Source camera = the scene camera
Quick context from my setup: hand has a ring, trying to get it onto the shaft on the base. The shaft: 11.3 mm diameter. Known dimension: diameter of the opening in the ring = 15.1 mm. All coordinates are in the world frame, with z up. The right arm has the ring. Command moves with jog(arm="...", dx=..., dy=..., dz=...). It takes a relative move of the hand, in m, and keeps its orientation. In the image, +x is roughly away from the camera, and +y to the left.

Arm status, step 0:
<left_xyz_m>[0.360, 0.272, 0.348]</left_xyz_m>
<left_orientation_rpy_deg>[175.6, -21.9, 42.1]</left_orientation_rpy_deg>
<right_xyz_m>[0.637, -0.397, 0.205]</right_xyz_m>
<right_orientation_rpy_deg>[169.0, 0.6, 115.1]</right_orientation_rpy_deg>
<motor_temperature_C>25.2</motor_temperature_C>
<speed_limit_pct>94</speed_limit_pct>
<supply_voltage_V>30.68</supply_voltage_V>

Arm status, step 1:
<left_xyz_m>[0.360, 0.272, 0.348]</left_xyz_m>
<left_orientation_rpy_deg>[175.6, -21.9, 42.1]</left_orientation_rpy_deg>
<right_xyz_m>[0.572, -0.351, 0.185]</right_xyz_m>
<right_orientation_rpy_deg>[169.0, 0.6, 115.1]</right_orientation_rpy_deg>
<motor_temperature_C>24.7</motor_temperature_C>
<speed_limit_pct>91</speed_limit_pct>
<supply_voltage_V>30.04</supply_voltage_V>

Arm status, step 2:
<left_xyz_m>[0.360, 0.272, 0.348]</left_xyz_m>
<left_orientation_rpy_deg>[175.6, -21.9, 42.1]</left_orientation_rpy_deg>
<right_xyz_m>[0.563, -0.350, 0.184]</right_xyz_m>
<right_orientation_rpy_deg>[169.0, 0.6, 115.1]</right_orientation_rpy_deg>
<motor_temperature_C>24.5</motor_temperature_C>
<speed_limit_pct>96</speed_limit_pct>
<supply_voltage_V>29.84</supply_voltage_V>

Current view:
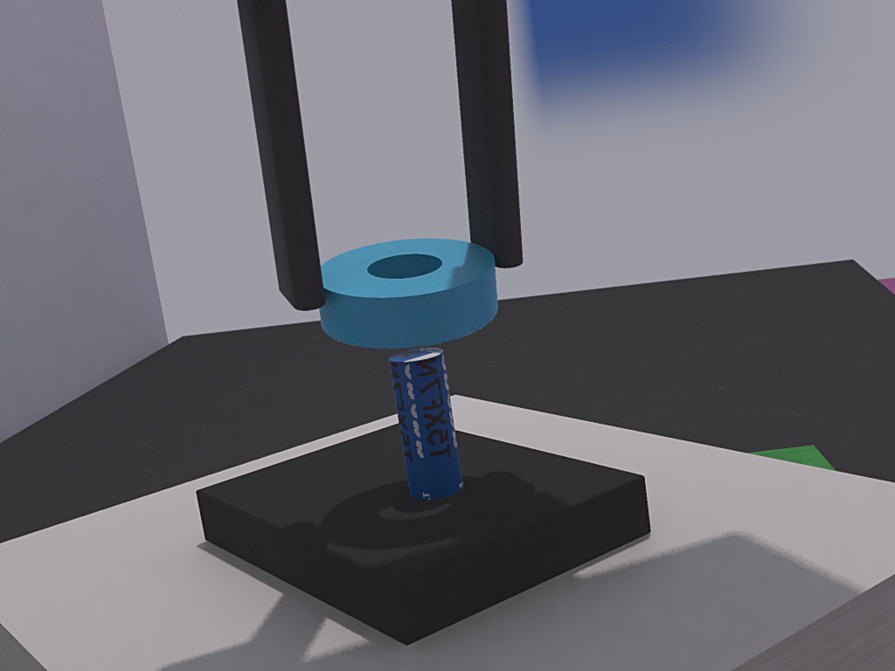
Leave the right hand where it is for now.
jog(arm="right", dx=0.000, dy=0.000, dz=0.000)

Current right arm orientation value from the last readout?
[169.0, 0.6, 115.1]
